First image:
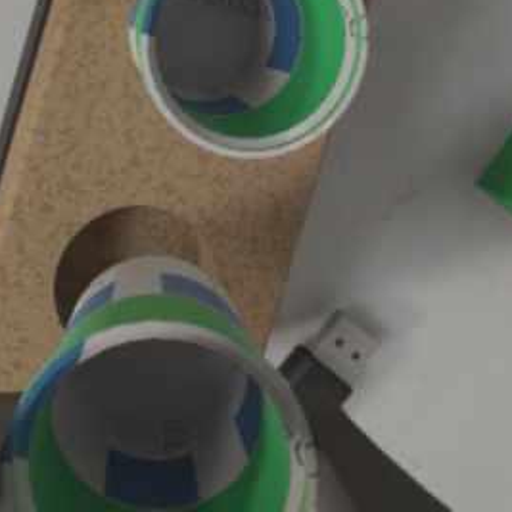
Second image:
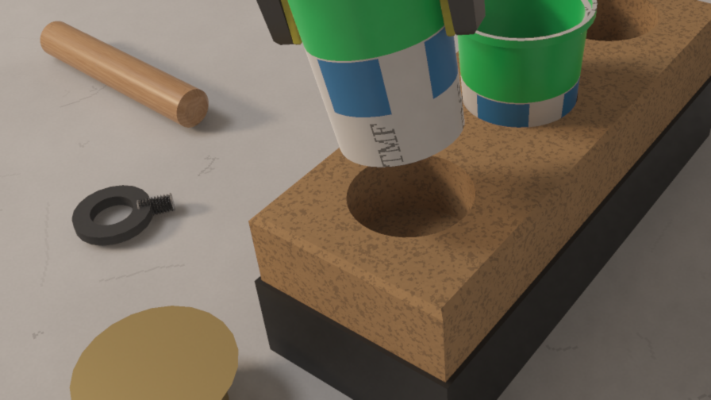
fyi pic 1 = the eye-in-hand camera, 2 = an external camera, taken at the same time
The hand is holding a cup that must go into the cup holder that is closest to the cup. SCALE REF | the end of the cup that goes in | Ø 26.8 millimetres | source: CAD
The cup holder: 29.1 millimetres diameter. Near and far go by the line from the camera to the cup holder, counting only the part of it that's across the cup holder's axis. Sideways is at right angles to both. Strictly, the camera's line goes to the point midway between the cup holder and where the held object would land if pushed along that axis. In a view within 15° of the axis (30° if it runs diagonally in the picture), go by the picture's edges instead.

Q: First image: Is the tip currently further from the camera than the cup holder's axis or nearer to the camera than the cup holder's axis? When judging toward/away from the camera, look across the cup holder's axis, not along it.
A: further
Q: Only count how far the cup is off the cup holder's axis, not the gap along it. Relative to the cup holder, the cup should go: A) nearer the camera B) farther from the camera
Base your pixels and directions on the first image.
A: A
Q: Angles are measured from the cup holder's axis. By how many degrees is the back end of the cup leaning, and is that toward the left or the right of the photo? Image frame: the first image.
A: 8°, toward the left.
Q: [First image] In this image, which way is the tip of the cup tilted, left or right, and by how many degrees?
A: Right, 8 degrees
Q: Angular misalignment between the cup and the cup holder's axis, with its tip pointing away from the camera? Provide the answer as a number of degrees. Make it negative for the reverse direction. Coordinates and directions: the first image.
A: 7
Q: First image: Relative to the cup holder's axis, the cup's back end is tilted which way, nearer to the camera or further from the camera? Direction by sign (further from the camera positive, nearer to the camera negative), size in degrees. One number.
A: -7
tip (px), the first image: x=155, y=341
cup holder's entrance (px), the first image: x=136, y=286
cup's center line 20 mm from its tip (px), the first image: x=156, y=393
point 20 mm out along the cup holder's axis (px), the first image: x=158, y=330
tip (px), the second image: x=401, y=131
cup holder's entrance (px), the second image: x=410, y=193
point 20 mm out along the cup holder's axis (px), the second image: x=405, y=121
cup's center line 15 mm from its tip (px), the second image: x=386, y=68
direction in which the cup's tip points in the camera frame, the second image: [0.23, 0.81, 0.53]
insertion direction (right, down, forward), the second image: [0.09, 0.76, 0.65]
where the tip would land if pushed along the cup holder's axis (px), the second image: x=406, y=199
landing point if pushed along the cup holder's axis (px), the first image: x=135, y=298
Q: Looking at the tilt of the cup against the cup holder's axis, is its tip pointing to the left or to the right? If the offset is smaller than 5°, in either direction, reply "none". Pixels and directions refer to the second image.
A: right
